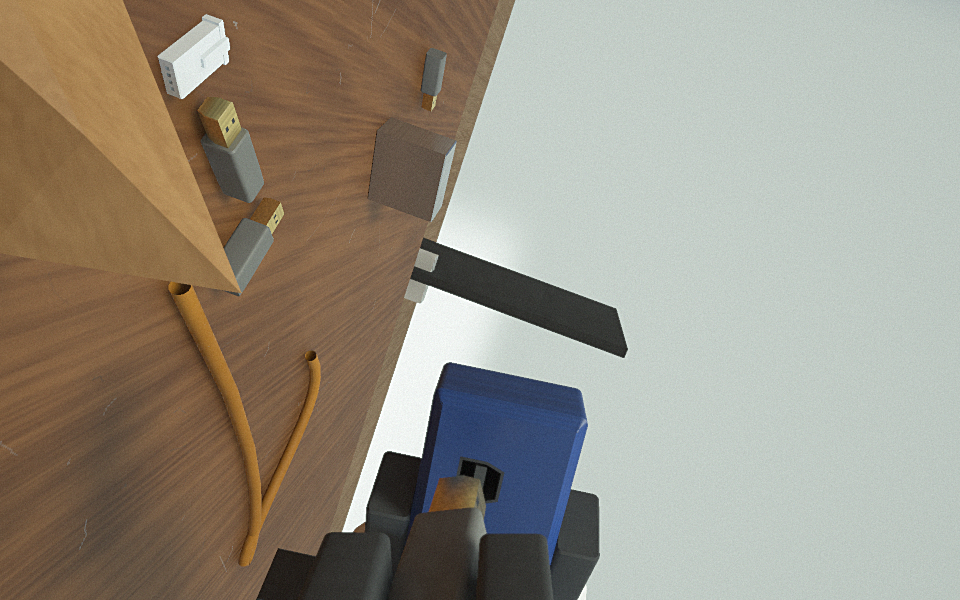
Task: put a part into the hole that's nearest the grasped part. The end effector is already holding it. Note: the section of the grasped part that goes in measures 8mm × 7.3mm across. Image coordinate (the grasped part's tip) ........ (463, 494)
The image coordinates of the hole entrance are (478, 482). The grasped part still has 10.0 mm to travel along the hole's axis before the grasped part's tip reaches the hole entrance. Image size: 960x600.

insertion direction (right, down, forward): [0.08, -0.28, 0.96]
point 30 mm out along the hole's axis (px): (463, 591)
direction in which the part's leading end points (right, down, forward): [0.11, -0.27, 0.95]
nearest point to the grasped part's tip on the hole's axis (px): (474, 512)

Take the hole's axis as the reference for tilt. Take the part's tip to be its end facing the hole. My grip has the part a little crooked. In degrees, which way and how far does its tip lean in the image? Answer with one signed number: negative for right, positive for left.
-2°

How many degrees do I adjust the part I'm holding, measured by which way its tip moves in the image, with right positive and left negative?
-2°

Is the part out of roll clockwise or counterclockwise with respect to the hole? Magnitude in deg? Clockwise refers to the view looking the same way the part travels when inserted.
23° counterclockwise

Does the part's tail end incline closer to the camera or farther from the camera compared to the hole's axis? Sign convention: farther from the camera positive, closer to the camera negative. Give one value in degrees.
0

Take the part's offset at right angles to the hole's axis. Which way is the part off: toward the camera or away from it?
Toward the camera, 3.4 mm.
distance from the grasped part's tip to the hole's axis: 4.2 mm
